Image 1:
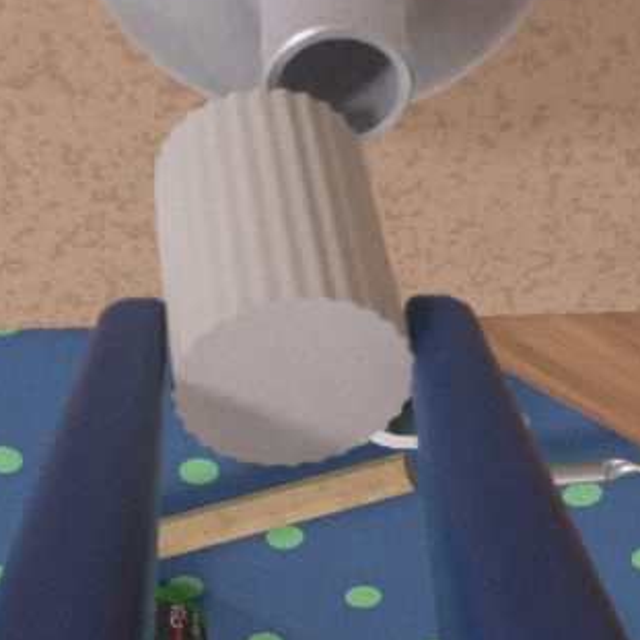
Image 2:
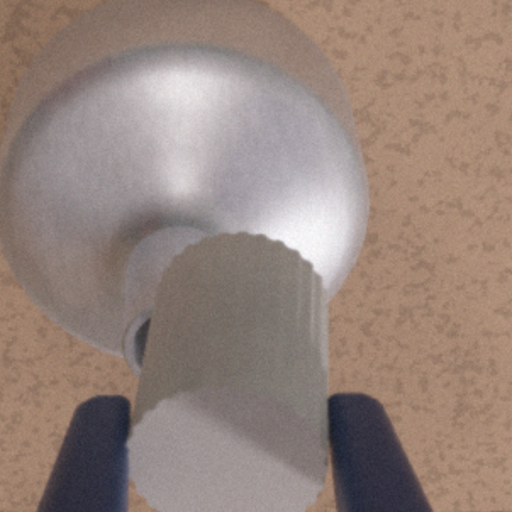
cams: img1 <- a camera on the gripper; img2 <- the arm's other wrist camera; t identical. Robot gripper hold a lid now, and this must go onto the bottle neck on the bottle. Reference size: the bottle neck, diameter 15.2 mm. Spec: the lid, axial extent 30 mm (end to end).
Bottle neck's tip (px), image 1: (338, 89)
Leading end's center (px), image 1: (259, 173)
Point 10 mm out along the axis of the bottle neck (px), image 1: (343, 151)
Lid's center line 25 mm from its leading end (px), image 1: (287, 347)
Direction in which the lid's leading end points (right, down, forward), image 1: [-0.09, -0.66, 0.75]
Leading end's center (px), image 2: (241, 304)
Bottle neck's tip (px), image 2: (179, 348)
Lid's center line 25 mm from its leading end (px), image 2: (228, 435)
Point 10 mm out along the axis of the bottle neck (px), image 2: (179, 396)
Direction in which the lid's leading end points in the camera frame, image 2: [0.09, -0.60, 0.79]
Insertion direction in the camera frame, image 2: [0.00, -0.60, 0.80]
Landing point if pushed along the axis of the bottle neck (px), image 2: (241, 293)
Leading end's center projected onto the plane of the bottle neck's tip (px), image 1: (258, 158)
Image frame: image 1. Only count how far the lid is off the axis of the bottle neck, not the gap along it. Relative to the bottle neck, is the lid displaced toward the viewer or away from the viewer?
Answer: Away from the viewer
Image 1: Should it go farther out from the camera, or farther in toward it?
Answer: Farther in toward the camera, 8.3 mm.
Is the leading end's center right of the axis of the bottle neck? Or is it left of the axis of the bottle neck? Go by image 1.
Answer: Left
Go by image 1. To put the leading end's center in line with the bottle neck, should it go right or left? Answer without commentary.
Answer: Right
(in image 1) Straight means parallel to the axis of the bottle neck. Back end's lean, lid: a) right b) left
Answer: a
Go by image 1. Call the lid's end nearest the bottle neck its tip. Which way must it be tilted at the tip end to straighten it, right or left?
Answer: right
